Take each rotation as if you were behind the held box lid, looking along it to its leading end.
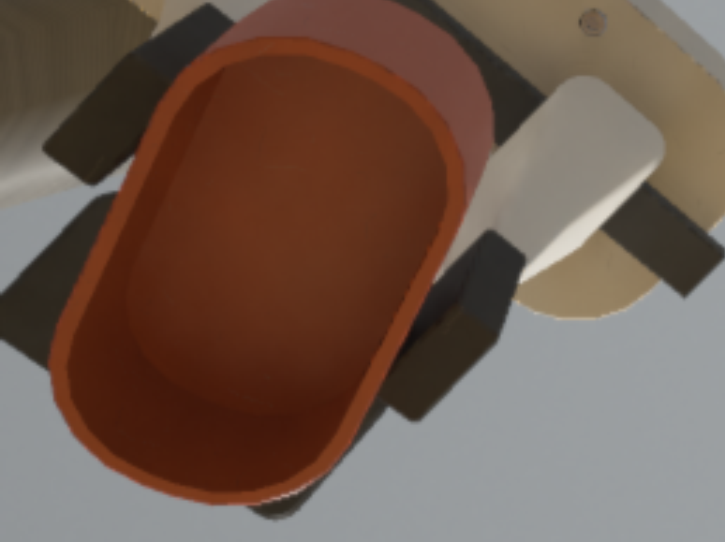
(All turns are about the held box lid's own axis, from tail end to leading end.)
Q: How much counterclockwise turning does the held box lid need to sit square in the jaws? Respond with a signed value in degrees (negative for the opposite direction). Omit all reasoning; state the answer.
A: 15
